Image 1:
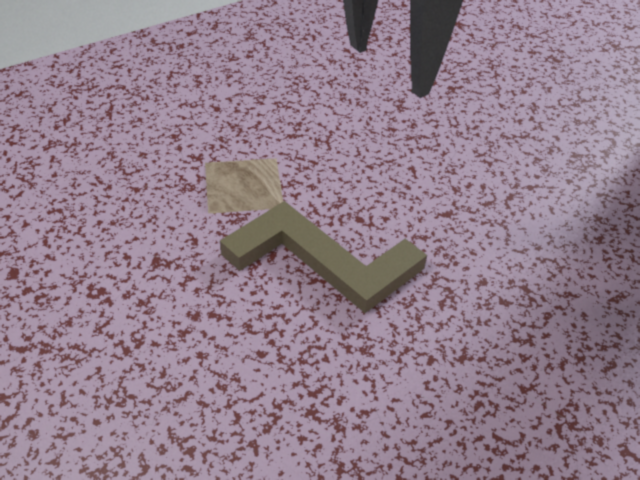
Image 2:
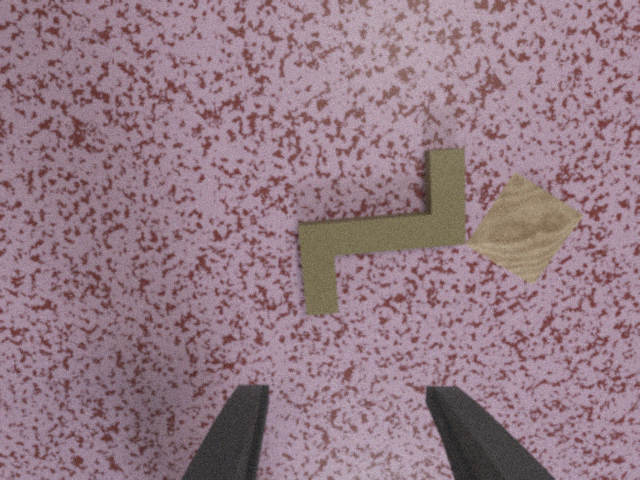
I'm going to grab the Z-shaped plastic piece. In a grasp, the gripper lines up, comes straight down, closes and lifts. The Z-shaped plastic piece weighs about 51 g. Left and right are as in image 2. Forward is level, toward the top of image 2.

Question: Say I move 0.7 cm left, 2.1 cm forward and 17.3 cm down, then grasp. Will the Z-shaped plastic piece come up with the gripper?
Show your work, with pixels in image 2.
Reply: Open fingertips: [283, 210] and [347, 211]
Their height above the table: 0.7 cm
Way in: a finger hits the Z-shaped plastic piece at [361, 220].
Answer: No
